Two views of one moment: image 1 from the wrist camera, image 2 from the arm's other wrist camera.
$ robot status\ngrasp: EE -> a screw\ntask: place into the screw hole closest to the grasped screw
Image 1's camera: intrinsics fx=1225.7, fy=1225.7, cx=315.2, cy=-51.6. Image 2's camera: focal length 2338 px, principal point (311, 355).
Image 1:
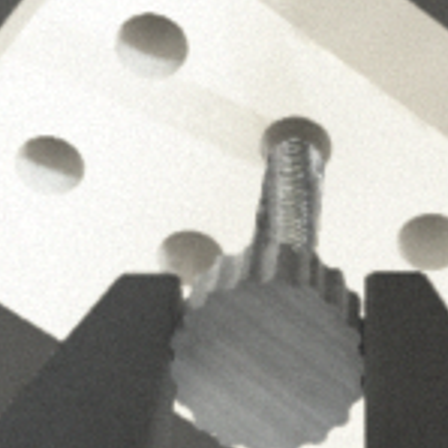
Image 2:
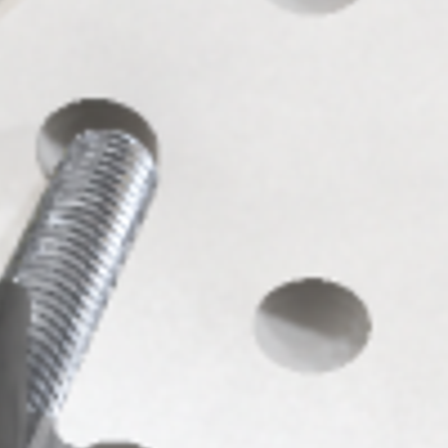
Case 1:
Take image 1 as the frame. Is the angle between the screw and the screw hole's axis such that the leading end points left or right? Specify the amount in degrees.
Right, 1°
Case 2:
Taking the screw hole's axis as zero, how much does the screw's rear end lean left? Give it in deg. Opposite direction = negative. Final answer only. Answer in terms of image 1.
+1
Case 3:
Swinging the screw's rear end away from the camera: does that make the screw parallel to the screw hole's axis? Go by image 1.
Yes
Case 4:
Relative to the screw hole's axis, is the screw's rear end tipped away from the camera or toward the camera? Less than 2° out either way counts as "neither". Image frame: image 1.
Toward
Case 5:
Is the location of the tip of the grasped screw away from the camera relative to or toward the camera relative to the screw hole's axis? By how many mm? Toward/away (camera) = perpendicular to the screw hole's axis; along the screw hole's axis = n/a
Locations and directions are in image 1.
Away, 1 mm
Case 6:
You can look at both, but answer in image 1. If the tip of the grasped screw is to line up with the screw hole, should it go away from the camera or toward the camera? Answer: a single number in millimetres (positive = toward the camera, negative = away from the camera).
+1
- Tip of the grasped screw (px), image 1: (295, 165)
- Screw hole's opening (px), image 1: (295, 147)
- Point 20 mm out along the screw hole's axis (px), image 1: (284, 272)
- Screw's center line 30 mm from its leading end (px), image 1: (273, 322)
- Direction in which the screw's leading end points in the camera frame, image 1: [0.04, -0.23, 0.97]
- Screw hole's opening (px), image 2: (97, 152)
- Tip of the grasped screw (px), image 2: (110, 170)
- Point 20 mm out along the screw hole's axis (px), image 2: (70, 349)
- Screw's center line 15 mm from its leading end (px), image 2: (44, 311)
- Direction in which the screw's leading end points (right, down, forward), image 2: [0.17, -0.57, 0.80]
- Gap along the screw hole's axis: 2 mm
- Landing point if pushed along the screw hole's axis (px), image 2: (112, 153)
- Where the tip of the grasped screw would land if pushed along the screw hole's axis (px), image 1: (296, 155)
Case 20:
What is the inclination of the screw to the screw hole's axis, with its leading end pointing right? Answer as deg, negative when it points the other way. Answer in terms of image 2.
+10
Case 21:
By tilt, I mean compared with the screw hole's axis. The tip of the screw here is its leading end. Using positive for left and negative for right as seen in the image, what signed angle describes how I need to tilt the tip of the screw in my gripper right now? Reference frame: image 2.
10°
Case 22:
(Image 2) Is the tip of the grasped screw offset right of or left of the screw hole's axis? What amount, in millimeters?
Right, 1 mm
